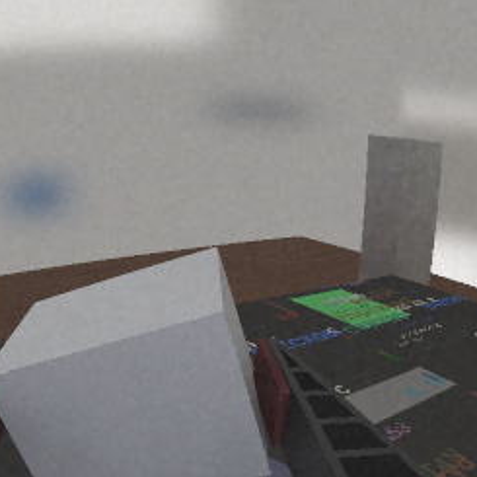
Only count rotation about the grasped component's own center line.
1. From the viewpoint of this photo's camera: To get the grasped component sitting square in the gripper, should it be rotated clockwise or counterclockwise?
clockwise

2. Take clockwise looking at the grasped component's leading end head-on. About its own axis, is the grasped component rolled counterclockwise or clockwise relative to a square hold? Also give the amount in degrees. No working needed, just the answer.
clockwise, 19.5 degrees

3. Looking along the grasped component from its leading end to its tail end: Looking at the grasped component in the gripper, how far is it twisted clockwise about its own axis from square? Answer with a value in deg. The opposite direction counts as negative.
19.5

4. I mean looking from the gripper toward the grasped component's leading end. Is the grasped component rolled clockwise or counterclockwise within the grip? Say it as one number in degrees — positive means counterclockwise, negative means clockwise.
19.5
